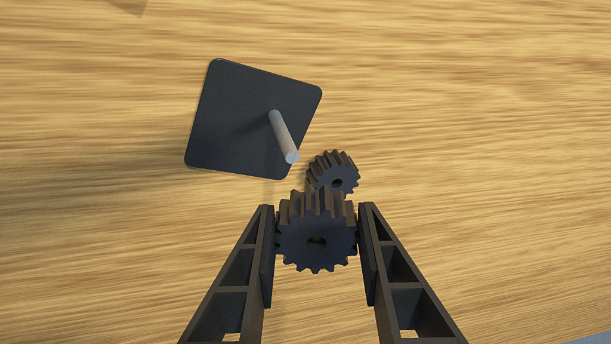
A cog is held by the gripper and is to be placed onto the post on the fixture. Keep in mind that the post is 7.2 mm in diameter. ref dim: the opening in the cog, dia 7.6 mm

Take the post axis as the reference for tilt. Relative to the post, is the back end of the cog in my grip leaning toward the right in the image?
No
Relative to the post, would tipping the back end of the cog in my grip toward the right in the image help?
Yes
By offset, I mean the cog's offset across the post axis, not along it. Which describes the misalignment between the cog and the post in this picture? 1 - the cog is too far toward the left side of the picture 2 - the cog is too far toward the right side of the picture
1
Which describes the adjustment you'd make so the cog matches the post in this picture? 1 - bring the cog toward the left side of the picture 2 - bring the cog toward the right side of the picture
2
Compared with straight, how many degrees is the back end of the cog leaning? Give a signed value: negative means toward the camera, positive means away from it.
-10°
